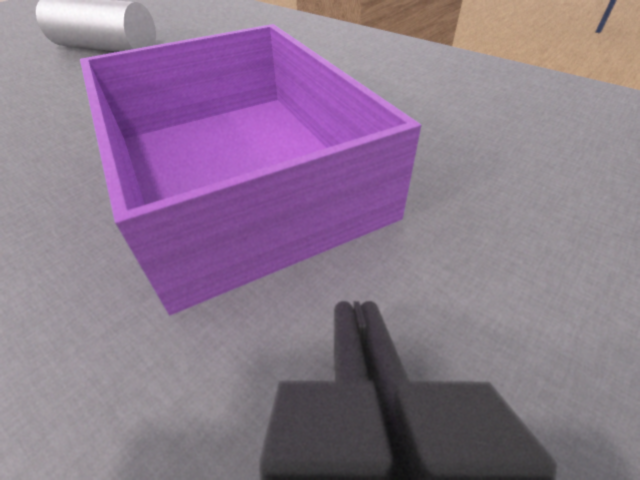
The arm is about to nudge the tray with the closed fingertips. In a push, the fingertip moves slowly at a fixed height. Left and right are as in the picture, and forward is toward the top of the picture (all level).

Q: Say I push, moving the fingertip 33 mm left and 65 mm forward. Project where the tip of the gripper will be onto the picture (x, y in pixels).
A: [277, 211]

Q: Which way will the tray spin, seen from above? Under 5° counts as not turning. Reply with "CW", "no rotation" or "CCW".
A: no rotation
